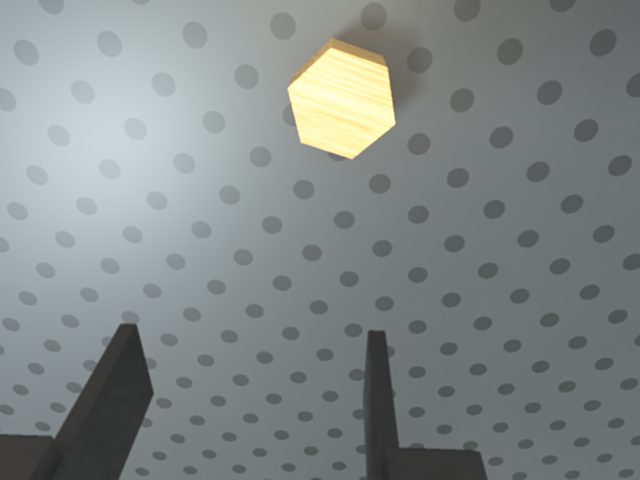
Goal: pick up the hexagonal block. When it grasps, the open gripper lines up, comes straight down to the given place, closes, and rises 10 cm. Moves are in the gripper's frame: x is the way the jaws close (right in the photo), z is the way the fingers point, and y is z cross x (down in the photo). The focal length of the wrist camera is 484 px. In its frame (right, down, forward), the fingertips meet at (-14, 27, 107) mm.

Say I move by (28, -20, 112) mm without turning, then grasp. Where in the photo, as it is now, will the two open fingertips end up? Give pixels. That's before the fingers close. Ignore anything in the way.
(303, 116) and (425, 118)

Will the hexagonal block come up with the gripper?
No

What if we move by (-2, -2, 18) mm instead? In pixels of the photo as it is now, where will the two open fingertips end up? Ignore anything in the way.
(162, 300) and (353, 305)

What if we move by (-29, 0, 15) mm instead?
(52, 311) and (244, 316)

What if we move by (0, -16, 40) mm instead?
(185, 208) and (361, 212)
